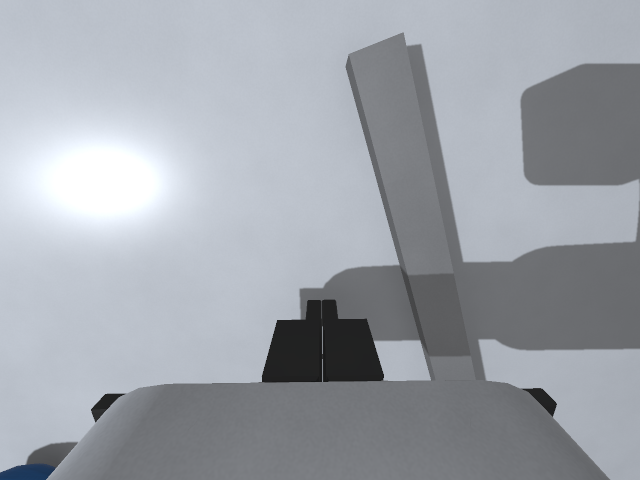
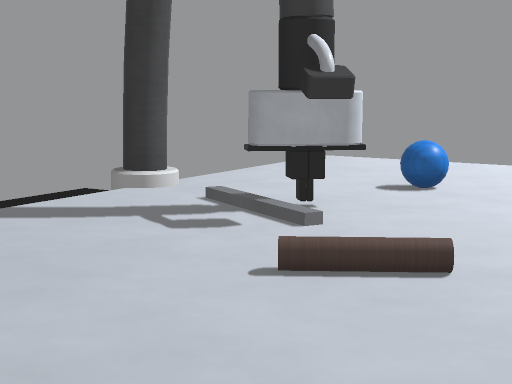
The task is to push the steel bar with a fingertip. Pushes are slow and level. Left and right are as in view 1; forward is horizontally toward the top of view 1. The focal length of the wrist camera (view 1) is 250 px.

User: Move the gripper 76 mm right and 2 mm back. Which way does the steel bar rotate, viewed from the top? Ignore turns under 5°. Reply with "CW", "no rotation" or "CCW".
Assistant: CCW

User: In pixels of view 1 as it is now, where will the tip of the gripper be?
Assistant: (464, 318)

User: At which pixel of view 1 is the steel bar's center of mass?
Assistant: (429, 286)
